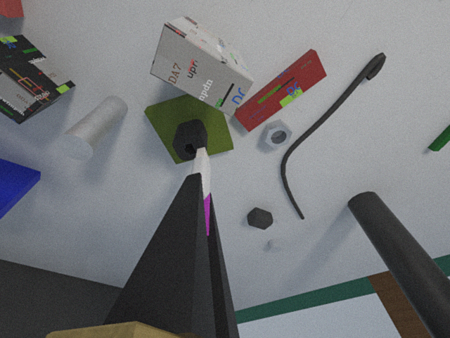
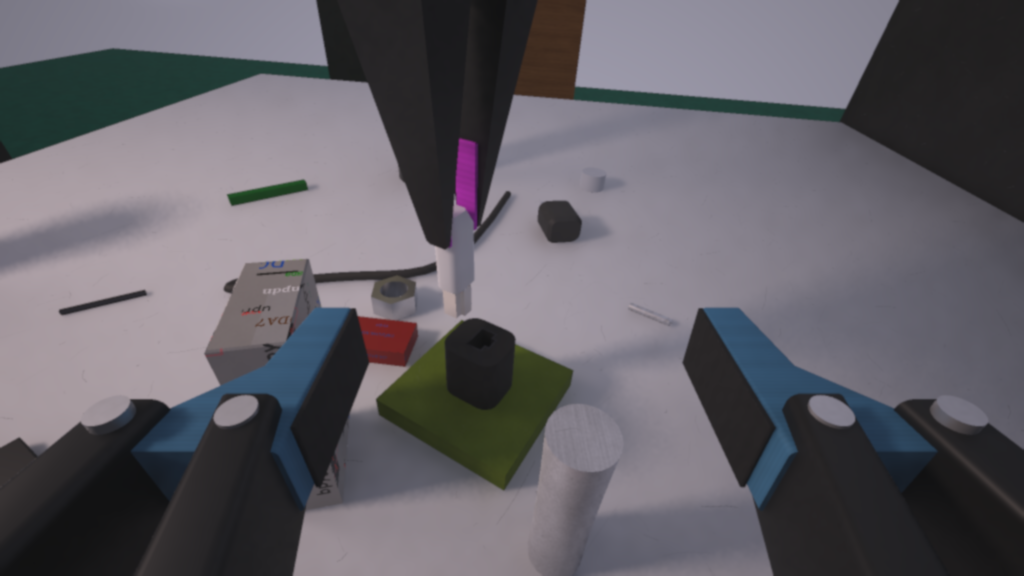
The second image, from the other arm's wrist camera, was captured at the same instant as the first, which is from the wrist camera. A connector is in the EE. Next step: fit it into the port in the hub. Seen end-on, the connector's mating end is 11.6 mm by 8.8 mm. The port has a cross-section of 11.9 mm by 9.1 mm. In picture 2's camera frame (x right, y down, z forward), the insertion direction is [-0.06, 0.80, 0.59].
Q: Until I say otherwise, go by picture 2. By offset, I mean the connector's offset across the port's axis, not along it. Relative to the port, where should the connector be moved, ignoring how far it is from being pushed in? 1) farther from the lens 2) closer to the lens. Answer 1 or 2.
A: 2

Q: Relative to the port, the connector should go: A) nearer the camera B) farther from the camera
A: A

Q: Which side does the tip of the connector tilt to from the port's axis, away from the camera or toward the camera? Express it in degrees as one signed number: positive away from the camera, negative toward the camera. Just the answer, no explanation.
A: 2

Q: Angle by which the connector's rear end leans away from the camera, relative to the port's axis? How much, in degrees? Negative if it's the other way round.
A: -2

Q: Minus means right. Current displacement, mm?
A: 10.4 mm
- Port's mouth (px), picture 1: x=190, y=149
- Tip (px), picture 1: x=203, y=153
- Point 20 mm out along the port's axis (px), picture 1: x=188, y=162
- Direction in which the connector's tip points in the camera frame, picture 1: [-0.03, -0.62, 0.78]
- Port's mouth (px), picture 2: x=481, y=339
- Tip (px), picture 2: x=458, y=309
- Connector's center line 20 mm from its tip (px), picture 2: x=456, y=273
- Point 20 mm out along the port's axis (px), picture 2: x=482, y=304
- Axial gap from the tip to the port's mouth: 11.4 mm
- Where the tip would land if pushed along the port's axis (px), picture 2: x=458, y=327
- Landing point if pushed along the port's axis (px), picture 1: x=203, y=145
